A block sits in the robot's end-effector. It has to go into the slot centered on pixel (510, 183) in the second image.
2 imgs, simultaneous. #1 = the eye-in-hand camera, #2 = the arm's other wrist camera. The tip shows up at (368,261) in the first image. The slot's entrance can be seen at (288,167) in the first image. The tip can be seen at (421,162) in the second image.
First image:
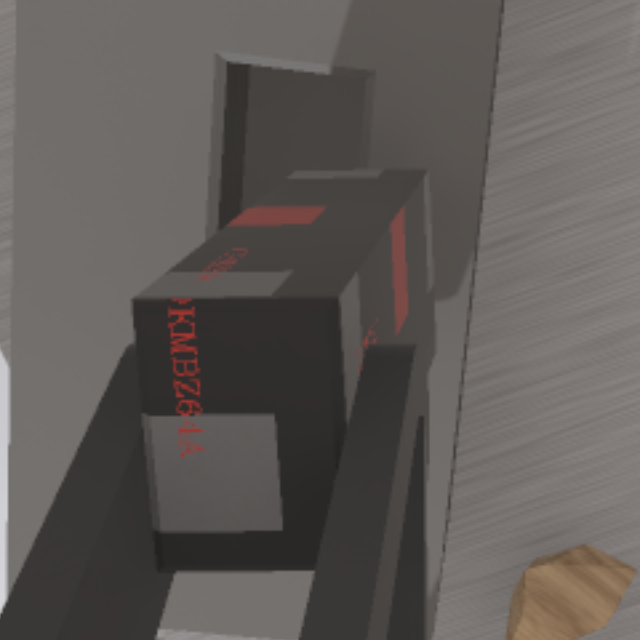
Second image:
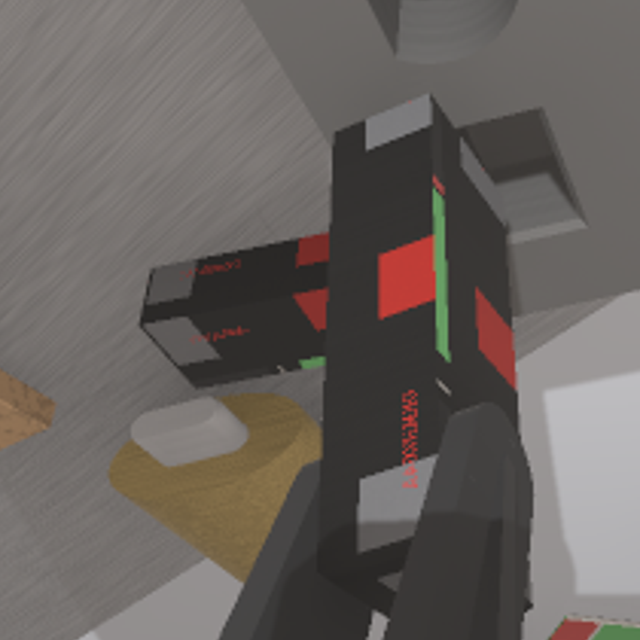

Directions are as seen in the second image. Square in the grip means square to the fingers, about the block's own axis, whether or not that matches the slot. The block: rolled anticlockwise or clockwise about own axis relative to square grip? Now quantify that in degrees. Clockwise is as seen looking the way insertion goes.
1 degree anticlockwise

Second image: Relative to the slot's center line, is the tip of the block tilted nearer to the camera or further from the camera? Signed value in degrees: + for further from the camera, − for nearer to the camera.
-1

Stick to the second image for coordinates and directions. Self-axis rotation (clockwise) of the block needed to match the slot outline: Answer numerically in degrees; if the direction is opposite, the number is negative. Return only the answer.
+8

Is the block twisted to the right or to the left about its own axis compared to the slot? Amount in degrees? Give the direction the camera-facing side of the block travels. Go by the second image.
8 degrees left

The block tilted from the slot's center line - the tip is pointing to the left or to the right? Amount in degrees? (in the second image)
3 degrees left

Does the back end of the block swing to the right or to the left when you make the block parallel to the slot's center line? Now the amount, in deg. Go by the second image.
3 degrees left

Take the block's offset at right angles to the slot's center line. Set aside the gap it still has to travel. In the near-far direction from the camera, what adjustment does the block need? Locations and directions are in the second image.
Move it farther from the camera.

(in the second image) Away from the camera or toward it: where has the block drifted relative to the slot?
Toward it
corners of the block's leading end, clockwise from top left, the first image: (305,176), (422,175), (429,342), (315,344)
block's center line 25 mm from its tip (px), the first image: (340,301)
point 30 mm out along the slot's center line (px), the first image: (250,211)
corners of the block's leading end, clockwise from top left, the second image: (342,130), (427,95), (495,191), (416,221)
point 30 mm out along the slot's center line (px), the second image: (511,315)
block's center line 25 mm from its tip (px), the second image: (424,275)
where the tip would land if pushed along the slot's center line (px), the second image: (422,152)
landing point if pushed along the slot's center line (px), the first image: (370,257)

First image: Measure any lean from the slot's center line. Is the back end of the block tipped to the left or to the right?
left

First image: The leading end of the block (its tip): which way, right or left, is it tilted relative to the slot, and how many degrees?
Right, 2°
